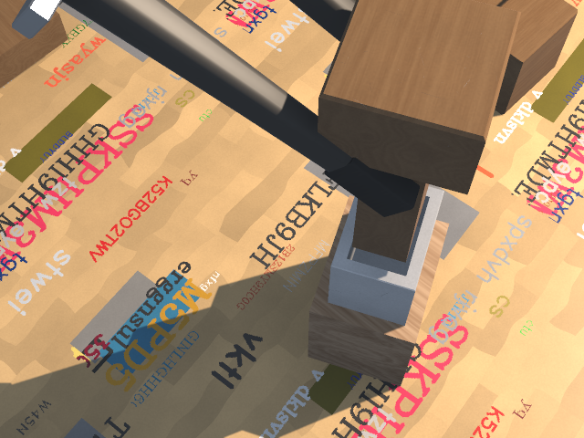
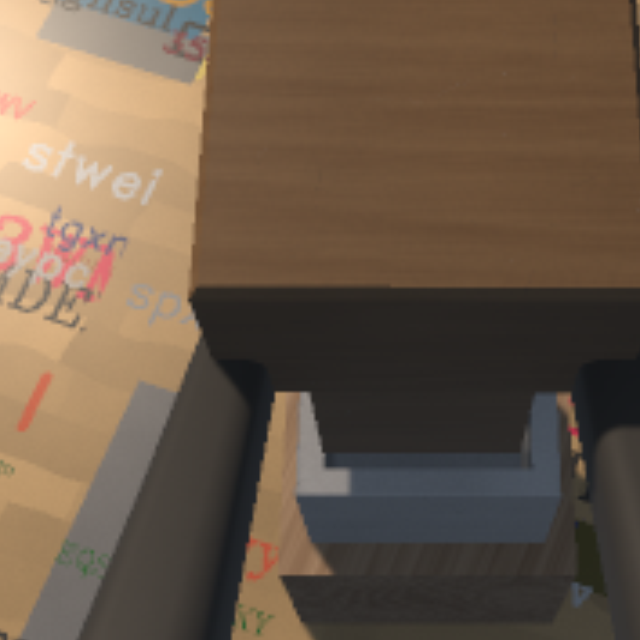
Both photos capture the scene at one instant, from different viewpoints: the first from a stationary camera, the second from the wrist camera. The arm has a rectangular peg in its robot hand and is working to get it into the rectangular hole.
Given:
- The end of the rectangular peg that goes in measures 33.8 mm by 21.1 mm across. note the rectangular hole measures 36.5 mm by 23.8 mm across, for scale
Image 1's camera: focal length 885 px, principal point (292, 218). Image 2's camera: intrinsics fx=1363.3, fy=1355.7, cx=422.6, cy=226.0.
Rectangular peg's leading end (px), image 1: (390, 217)
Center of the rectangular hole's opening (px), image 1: (388, 227)
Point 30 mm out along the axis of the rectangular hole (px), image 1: (396, 189)
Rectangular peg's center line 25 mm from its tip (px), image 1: (396, 185)
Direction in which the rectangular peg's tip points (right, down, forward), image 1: [0.01, 0.46, 0.89]
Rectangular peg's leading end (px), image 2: (421, 394)
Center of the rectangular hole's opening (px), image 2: (428, 404)
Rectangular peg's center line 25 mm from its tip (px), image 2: (421, 344)
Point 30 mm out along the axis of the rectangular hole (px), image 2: (428, 345)
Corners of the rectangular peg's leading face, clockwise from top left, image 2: (326, 337), (516, 338), (520, 453), (322, 452)
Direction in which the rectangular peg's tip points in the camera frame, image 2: [0.00, 0.43, 0.90]
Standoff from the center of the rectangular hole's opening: 6 mm
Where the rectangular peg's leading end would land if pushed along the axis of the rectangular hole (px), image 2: (421, 405)
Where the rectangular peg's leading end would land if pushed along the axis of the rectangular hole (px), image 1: (389, 224)

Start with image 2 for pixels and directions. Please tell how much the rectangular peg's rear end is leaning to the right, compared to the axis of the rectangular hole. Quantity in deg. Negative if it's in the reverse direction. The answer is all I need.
0

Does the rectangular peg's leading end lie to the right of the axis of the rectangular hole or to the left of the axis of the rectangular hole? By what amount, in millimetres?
1 mm left
